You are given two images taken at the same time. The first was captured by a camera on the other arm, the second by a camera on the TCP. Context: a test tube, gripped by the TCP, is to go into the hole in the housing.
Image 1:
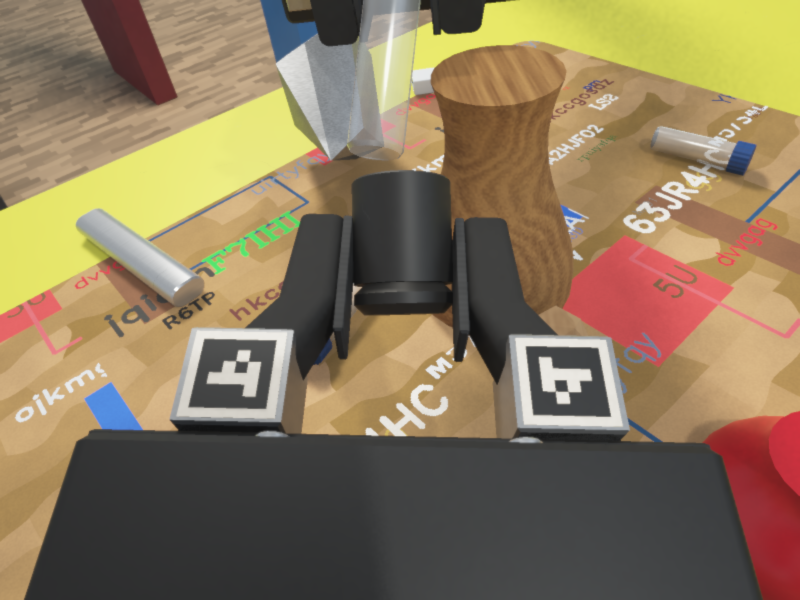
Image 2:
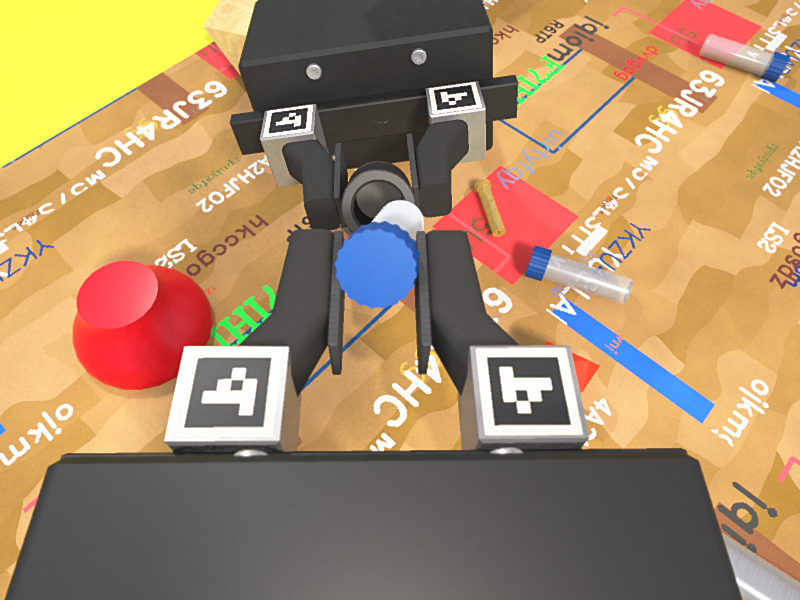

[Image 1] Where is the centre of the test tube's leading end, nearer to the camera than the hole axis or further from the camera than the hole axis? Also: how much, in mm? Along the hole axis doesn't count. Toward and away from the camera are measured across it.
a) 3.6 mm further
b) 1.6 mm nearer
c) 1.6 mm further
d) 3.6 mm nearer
a

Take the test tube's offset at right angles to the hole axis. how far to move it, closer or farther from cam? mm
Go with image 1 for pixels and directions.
closer, 3.6 mm

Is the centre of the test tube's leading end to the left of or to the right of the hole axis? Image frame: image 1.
Left

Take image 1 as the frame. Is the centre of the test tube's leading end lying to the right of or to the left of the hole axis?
Left

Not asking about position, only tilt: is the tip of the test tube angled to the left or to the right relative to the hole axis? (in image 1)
Left

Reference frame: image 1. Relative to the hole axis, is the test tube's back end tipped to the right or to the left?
Right
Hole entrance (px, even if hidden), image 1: [400, 182]
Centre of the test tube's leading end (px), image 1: [375, 153]
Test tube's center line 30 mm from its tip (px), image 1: [390, 13]
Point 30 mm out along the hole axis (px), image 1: [397, 39]
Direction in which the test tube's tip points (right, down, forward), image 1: [-0.11, 0.99, -0.02]
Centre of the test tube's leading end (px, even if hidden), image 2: [400, 223]
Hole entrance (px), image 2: [378, 207]
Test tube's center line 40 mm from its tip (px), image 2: [379, 262]
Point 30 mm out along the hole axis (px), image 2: [378, 230]
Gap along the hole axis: 7.3 mm
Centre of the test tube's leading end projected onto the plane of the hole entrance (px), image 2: [400, 217]
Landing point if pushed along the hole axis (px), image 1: [375, 187]

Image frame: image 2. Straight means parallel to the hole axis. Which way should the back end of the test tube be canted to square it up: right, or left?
It should be canted right.

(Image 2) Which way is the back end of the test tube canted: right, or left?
It's canted left.
